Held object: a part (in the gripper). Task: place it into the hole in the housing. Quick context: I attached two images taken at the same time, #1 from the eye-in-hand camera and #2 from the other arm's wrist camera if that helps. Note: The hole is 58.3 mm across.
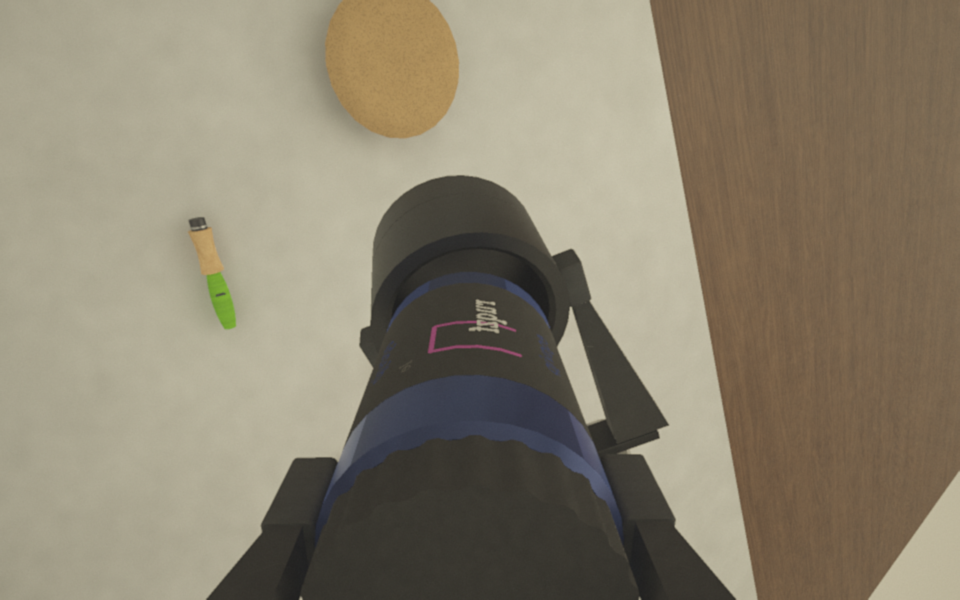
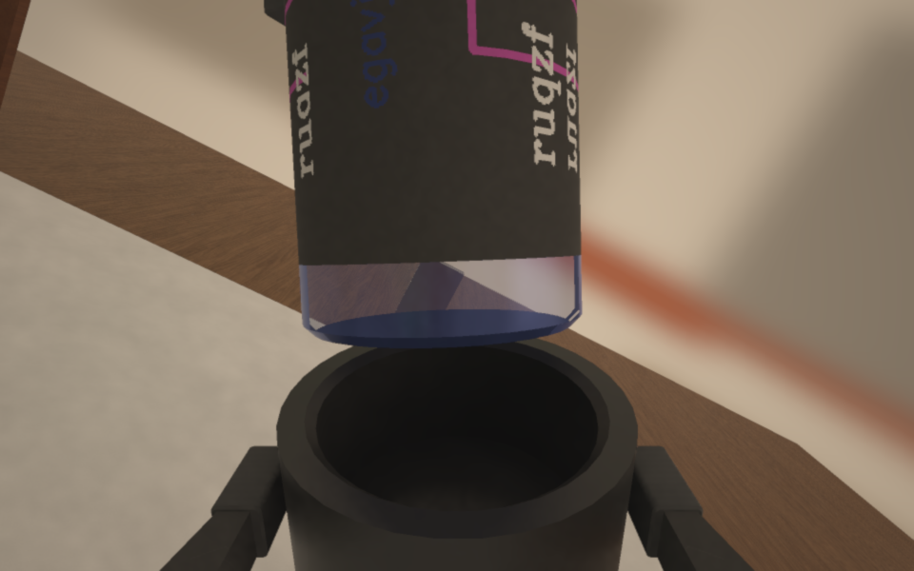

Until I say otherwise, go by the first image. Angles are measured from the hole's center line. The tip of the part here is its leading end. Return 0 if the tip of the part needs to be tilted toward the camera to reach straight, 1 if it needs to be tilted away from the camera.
0
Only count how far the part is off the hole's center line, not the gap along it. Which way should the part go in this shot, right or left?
It should go right.
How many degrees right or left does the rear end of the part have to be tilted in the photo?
5° right.
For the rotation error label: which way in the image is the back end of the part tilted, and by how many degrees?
Left, 5°
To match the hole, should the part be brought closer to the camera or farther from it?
Farther
